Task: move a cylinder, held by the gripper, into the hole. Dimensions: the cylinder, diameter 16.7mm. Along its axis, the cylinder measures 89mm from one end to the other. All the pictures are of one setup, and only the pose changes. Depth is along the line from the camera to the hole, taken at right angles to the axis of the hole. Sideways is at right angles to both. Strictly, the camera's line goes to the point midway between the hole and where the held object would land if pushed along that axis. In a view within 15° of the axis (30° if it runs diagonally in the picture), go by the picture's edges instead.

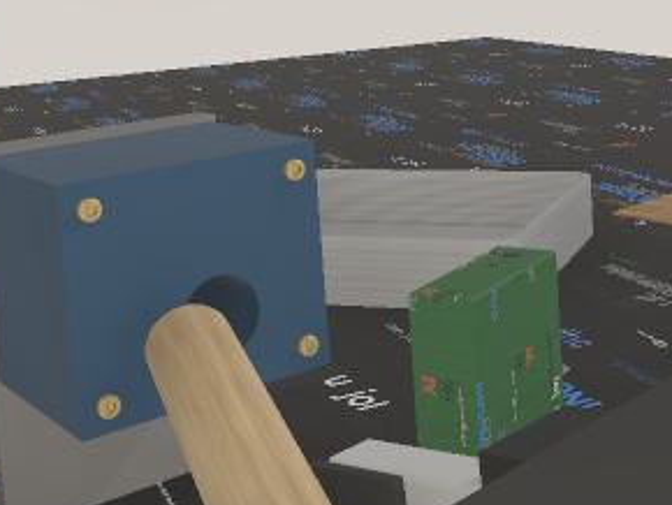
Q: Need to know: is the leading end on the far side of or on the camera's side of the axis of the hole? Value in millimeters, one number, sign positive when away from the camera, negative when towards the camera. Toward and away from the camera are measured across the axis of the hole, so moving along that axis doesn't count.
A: -6.9
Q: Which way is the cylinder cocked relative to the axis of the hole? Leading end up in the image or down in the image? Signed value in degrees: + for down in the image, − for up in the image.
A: -16
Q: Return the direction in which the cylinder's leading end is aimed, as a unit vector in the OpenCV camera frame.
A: [-0.43, -0.25, 0.87]

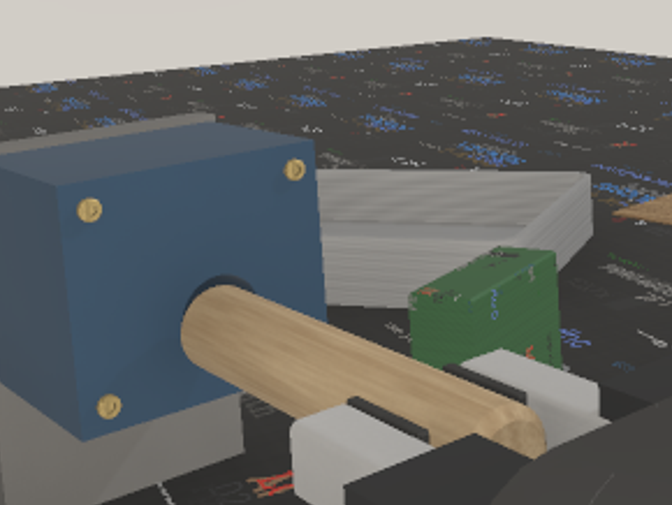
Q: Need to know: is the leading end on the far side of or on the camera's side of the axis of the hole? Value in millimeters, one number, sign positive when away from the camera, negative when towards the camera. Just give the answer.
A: -2.5
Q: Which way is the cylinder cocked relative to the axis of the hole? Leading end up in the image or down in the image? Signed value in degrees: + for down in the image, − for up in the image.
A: -1
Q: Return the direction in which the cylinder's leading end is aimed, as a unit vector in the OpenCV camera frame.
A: [-0.65, -0.07, 0.76]

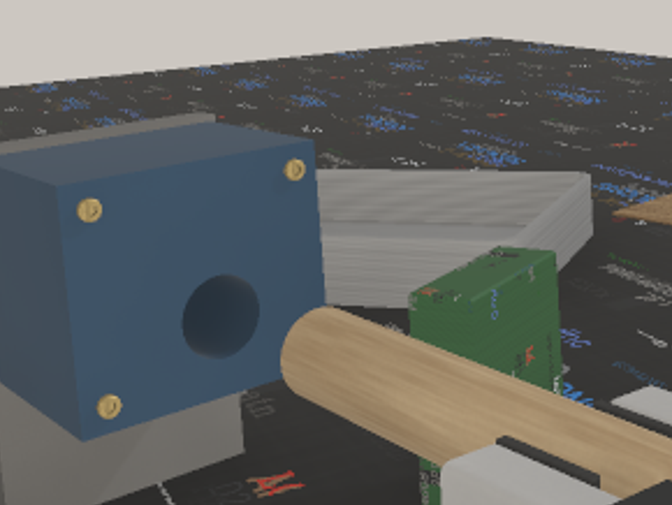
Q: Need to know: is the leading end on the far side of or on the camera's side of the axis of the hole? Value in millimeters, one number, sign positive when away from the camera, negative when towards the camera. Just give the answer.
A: +1.9
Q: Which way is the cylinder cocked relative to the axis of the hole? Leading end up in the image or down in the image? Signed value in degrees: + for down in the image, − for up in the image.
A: -1
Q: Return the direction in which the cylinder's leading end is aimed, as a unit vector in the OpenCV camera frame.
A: [-0.66, -0.08, 0.75]

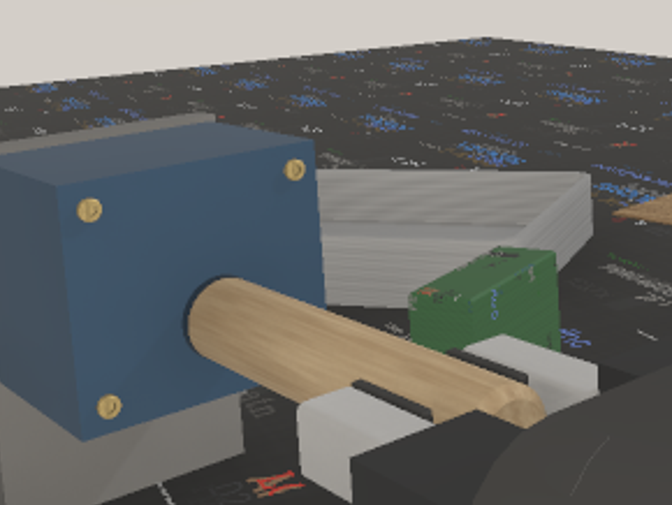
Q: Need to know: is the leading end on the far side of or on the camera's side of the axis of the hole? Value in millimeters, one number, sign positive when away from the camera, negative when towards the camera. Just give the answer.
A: 0.0
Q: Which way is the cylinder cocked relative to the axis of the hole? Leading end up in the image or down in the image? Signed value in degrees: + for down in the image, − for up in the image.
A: 0
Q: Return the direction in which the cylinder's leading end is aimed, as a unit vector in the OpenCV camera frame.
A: [-0.65, -0.06, 0.76]

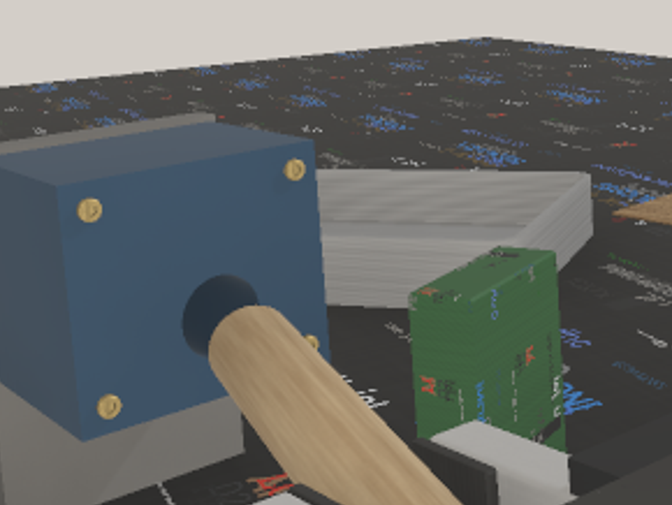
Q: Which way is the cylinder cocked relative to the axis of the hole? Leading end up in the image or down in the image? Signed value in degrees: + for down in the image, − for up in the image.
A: -11
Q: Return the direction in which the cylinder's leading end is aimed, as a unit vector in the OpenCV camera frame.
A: [-0.47, -0.17, 0.87]

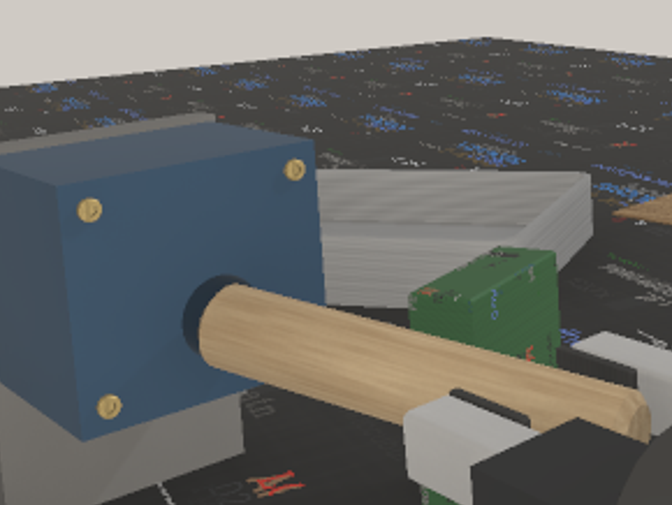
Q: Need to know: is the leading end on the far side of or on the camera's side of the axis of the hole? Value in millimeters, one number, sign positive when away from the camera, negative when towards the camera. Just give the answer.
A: -1.1
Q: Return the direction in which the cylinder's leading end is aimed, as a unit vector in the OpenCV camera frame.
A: [-0.88, -0.13, 0.47]

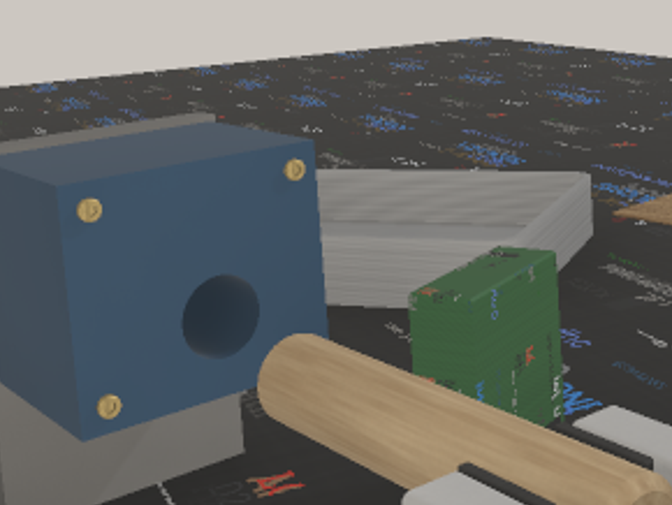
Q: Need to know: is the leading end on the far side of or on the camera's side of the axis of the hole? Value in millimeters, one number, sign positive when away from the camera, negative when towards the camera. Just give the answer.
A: +3.8
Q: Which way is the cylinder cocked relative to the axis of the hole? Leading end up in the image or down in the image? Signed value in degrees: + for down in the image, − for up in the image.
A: 0
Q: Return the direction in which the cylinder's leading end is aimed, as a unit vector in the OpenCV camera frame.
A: [-0.65, -0.06, 0.76]
